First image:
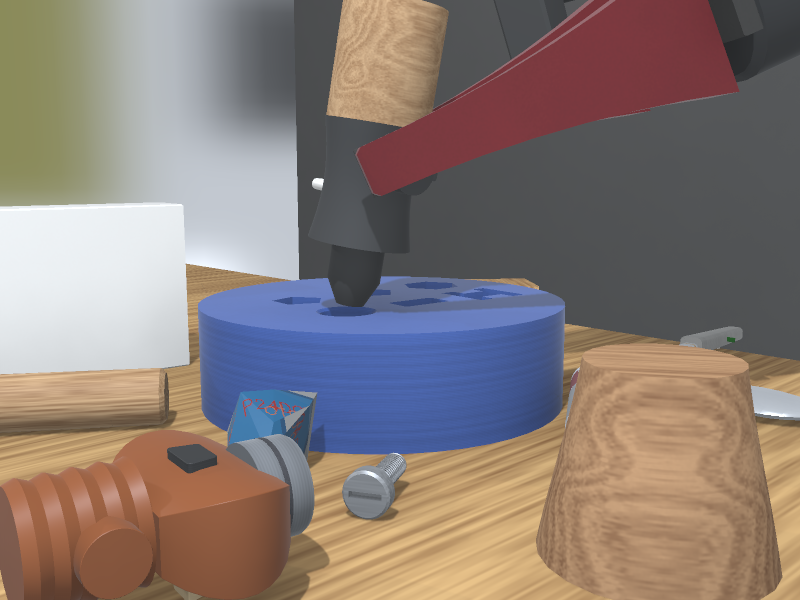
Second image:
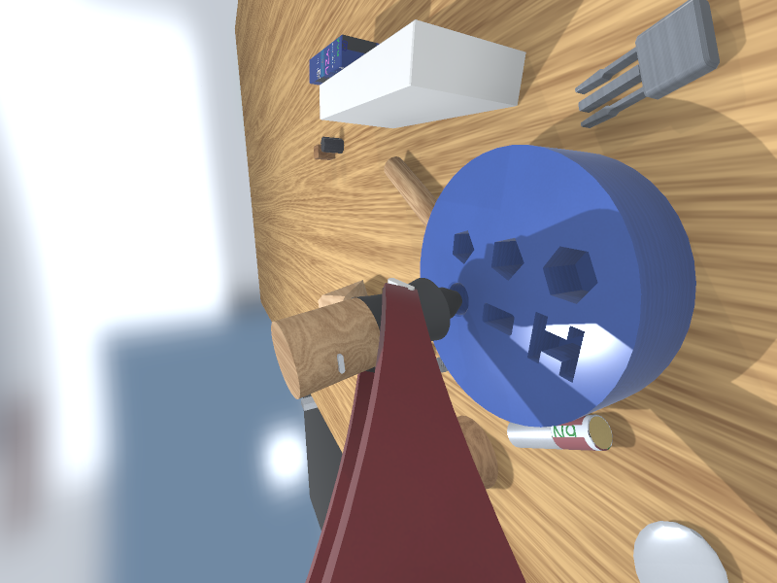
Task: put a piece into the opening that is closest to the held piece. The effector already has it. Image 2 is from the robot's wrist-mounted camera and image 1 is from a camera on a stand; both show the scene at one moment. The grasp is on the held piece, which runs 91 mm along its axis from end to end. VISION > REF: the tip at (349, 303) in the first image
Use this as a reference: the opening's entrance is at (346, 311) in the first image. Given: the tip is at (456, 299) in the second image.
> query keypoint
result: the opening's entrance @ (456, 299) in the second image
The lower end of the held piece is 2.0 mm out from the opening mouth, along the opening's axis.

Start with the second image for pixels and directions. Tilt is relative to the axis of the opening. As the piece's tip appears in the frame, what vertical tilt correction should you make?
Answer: Tip tilted down
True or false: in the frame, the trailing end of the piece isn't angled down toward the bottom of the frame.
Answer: False
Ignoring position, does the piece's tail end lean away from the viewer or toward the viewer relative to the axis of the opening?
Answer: Toward
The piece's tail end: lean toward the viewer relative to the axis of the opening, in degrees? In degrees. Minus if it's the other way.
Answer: 4
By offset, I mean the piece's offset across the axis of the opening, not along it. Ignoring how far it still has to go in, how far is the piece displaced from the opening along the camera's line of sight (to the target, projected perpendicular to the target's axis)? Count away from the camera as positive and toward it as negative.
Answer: -2 mm
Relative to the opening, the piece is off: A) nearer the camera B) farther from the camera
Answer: A
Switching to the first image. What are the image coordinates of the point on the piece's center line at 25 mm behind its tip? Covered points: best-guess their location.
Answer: (362, 224)
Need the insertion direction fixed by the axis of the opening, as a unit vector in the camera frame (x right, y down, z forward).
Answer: [0.00, 0.99, 0.15]
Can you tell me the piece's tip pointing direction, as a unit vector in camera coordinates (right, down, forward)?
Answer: [-0.16, 0.97, 0.17]
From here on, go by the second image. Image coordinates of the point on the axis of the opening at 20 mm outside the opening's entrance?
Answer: (425, 303)
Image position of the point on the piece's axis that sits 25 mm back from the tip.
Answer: (418, 312)
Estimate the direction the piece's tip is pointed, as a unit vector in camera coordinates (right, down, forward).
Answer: [0.83, -0.25, 0.50]
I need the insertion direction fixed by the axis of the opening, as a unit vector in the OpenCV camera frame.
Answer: [0.89, -0.11, 0.44]
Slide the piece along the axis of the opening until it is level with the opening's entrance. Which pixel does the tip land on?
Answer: (459, 298)
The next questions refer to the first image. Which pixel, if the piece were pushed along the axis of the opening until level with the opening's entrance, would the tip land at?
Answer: (349, 310)
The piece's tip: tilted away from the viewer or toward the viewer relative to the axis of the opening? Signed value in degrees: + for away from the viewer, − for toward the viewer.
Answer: 2
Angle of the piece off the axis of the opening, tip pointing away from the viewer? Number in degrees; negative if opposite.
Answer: 2
